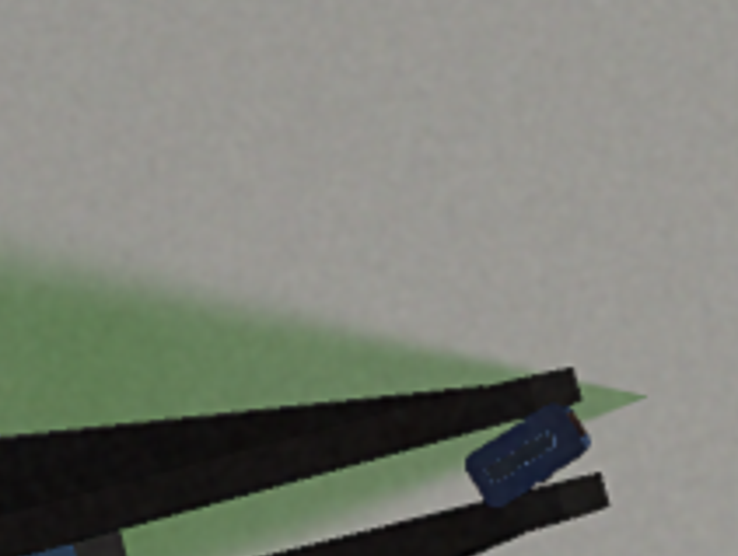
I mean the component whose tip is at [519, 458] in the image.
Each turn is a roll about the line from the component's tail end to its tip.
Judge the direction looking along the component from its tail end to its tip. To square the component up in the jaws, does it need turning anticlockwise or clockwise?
anticlockwise
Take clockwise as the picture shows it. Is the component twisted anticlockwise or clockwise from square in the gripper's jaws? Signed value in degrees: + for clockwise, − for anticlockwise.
-17
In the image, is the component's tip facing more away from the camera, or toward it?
toward
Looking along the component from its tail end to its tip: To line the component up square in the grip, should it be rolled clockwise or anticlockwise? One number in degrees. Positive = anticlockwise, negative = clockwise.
17
